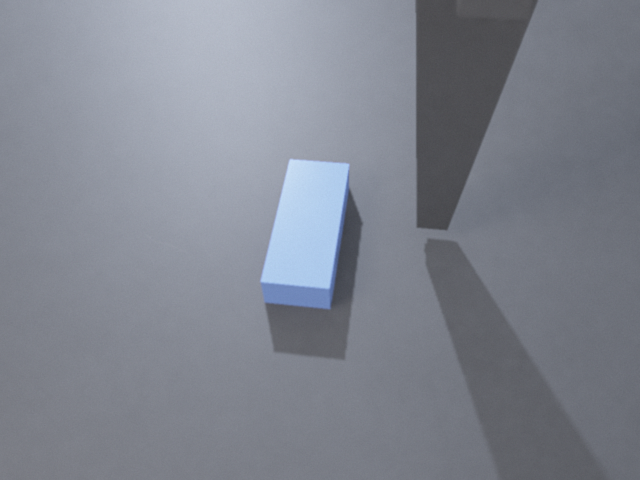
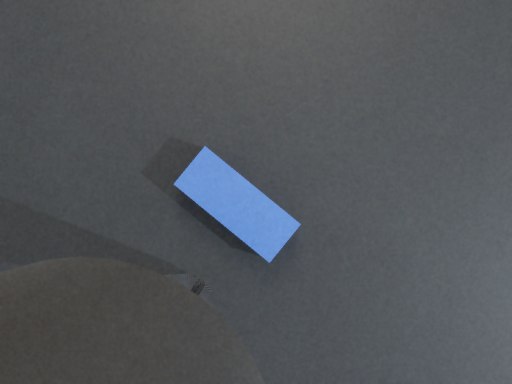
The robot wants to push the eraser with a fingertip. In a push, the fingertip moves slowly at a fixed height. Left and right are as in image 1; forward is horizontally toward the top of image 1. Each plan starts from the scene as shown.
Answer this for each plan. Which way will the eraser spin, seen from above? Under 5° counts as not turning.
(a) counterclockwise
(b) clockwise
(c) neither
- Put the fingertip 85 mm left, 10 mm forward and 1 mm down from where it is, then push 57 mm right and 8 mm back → b
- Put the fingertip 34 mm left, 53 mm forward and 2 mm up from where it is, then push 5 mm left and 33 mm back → c
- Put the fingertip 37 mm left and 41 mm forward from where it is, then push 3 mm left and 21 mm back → c
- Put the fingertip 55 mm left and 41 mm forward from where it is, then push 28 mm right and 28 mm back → b
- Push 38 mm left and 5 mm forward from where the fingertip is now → a
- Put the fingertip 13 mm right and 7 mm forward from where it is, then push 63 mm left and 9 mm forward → a
